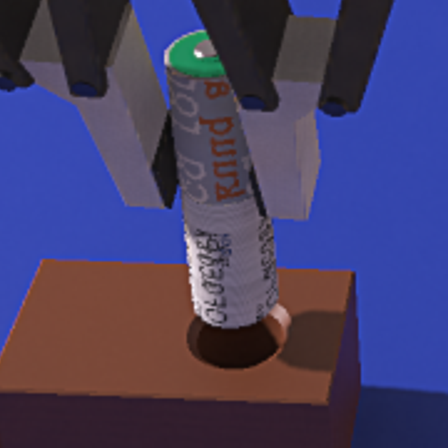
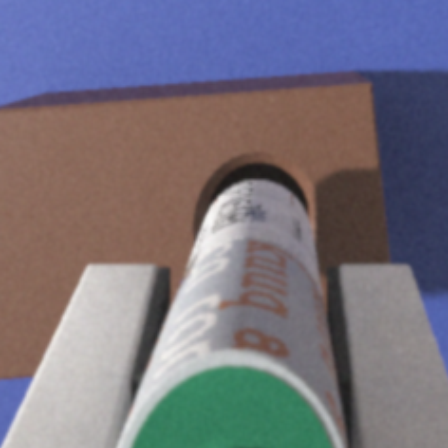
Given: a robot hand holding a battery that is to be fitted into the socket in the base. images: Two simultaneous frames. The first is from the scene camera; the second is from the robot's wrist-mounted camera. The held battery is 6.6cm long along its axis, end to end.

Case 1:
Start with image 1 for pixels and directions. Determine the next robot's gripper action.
It's lined up and straight, so guide it straight in.
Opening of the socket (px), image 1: [239, 331]
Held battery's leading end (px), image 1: [236, 298]
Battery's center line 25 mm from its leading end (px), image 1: [227, 209]
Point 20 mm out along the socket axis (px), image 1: [232, 263]
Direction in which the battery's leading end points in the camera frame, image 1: [-0.02, 0.86, 0.52]
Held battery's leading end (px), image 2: [257, 243]
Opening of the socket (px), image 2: [258, 224]
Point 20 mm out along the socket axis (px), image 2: [253, 261]
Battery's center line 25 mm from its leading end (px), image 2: [251, 300]
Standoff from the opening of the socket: 10.0 mm
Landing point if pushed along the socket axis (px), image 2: [258, 226]
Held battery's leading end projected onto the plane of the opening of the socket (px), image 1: [239, 332]
